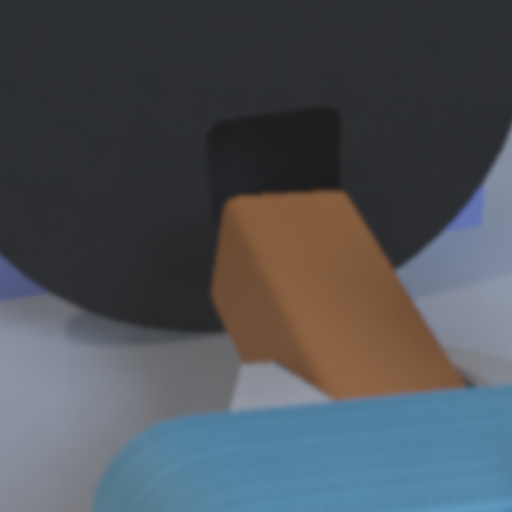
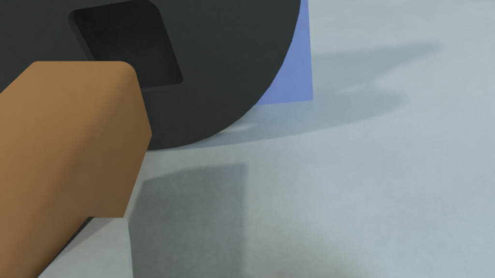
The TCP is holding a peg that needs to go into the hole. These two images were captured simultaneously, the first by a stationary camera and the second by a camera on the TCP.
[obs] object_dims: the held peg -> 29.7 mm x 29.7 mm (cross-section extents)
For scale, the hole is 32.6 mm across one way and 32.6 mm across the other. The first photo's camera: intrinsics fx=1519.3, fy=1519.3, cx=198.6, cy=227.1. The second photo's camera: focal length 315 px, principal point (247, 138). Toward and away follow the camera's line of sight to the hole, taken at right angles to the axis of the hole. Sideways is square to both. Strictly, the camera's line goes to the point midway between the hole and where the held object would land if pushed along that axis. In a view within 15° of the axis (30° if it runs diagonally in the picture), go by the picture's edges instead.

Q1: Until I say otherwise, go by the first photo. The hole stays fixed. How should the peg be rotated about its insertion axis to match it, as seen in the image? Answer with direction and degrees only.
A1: counterclockwise 10.2 degrees
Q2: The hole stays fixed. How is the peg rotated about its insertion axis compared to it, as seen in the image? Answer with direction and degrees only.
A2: clockwise 10.2 degrees
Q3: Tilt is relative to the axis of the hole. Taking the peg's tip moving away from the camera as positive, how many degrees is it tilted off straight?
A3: -2.9°
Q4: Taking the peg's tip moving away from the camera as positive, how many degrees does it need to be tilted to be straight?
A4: 2.9°
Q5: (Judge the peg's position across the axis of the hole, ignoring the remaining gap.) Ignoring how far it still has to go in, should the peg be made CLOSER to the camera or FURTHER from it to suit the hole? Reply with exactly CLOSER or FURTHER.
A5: CLOSER
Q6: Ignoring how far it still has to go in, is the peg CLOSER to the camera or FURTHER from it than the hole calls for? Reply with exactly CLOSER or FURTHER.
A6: FURTHER
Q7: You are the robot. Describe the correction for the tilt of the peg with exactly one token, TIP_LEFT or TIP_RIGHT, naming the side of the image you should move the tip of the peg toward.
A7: TIP_RIGHT
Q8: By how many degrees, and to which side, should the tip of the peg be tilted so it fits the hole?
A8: 4.9° to the right
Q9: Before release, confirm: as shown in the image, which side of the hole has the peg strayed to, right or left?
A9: Left
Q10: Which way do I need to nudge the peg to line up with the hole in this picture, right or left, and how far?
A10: Right, 6 mm
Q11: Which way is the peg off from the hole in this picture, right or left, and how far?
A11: Left, 6 mm
